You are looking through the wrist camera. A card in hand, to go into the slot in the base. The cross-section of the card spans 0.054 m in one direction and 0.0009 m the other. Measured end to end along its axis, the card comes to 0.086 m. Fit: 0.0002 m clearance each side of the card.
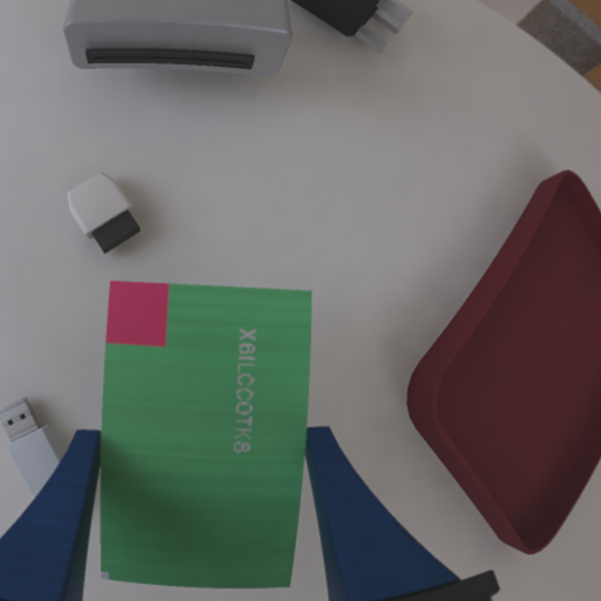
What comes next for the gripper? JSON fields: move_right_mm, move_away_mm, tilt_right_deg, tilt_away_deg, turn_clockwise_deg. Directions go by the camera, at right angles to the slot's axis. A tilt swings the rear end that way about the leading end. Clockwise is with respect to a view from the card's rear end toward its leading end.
{"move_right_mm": -14.5, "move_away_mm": 10.4, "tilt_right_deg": 2, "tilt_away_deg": 0, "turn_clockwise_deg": 5}
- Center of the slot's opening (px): (169, 59)
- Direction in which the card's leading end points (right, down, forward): [0.05, -0.99, 0.15]
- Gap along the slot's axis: 82.2 mm
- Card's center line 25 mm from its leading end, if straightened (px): (210, 381)
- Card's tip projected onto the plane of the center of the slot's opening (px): (213, 41)
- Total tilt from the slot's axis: 2°
